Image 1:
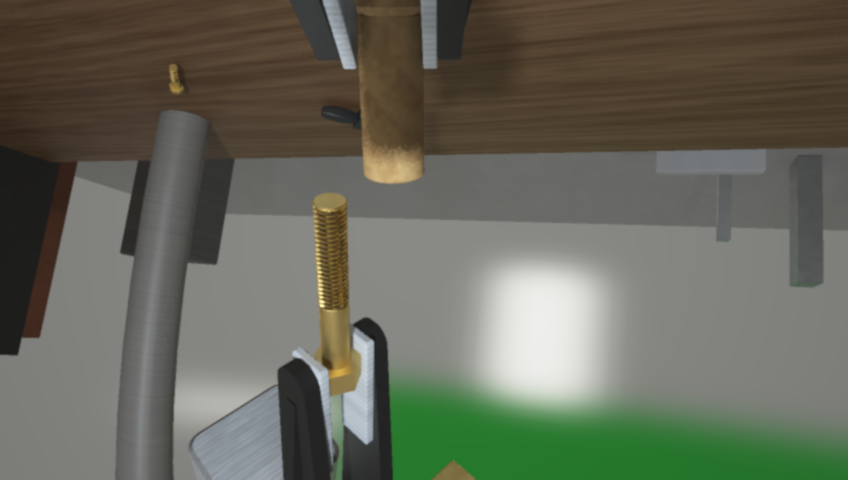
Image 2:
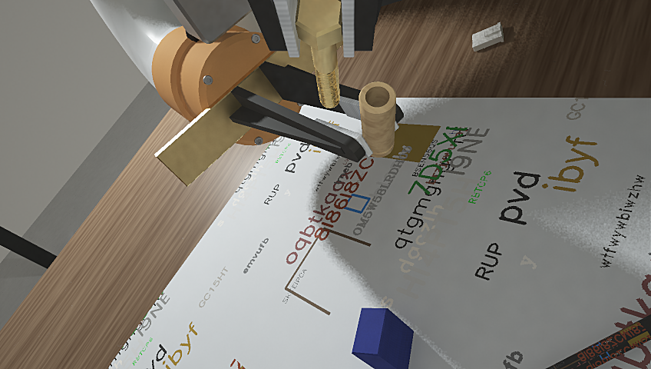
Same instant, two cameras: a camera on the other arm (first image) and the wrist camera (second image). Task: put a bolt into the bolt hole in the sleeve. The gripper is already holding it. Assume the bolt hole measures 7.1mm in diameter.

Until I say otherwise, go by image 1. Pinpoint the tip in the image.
[329, 200]

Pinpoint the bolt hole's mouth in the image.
[394, 174]

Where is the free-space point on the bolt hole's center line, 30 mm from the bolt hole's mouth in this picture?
[397, 315]

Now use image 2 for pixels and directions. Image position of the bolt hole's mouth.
[377, 96]

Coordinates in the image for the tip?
[330, 99]

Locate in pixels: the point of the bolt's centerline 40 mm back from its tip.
[320, 20]

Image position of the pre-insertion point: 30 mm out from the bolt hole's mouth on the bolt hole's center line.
[375, 26]

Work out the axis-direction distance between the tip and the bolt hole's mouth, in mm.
1.7 mm

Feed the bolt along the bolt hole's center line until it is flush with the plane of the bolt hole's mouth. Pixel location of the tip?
[330, 102]

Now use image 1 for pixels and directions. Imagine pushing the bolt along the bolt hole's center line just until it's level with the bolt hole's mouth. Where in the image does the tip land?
[329, 191]

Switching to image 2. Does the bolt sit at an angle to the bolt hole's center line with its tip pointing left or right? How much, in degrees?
Left, 3°

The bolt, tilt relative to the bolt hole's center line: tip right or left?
Left

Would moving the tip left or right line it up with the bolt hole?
Right

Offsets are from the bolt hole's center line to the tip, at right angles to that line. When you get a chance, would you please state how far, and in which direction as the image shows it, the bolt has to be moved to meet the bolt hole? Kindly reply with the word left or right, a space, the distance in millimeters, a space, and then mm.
right 13.8 mm

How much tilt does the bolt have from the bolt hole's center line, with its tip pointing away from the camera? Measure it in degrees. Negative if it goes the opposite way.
9

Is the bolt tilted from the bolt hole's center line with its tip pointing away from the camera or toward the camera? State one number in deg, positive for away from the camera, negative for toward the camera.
9

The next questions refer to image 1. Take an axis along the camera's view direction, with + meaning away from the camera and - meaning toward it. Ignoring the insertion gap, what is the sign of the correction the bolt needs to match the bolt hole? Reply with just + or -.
+

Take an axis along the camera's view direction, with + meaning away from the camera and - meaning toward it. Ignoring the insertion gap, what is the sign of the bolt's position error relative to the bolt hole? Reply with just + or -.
-

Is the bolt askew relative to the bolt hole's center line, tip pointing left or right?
Right
